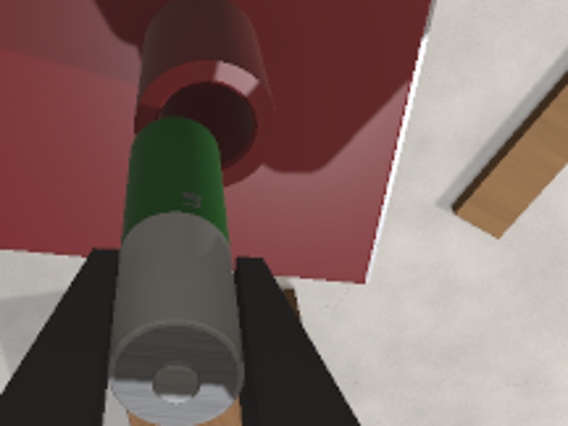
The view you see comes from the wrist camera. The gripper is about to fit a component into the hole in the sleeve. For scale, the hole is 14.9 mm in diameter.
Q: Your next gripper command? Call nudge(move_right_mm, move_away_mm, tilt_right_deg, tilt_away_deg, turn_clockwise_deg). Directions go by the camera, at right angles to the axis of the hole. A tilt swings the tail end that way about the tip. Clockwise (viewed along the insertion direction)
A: nudge(5.0, -4.9, -1, 0, 0)
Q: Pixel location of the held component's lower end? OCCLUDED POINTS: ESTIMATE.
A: (174, 156)
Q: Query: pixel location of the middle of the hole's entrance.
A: (205, 127)
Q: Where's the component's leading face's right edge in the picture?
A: (219, 155)
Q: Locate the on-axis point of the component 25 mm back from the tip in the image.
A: (175, 243)
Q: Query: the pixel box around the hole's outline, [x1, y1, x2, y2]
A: [158, 83, 252, 169]
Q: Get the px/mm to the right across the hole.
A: 6.4
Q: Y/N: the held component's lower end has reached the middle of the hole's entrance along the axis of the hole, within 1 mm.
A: yes
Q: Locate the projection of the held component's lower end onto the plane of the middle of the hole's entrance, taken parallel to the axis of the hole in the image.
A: (174, 155)
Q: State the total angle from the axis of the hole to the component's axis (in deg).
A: 1
